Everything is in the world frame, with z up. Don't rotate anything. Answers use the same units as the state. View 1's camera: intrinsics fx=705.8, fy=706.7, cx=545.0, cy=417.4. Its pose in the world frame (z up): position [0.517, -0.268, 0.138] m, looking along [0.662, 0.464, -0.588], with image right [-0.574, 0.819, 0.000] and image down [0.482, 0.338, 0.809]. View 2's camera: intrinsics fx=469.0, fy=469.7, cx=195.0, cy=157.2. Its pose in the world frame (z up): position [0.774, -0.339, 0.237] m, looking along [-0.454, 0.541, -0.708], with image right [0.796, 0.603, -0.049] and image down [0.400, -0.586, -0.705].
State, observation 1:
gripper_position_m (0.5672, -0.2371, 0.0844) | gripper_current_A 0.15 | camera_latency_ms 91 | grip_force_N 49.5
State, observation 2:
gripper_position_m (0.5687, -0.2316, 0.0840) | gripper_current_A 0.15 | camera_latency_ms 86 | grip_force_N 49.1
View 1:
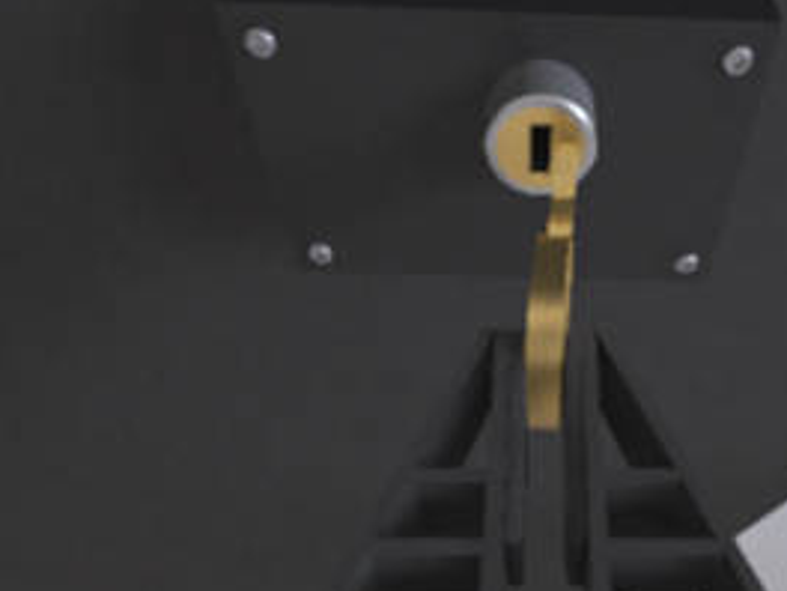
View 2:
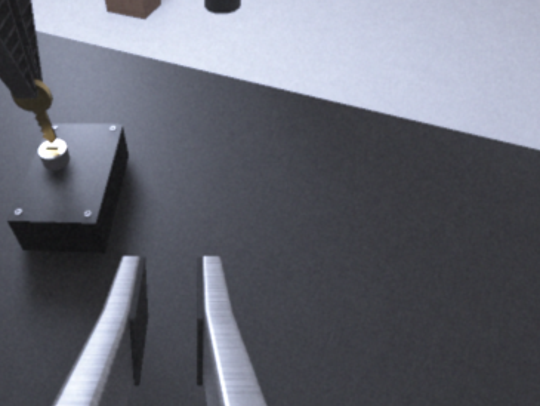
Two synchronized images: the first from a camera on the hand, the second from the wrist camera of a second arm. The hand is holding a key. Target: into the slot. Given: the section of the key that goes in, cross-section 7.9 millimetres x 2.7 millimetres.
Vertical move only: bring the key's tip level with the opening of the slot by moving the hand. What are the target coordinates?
(0.5687, -0.2316, 0.0823)

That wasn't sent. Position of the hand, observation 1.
(0.5672, -0.2371, 0.0844)

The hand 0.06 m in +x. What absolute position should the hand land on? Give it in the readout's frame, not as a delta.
(0.6287, -0.2316, 0.0840)
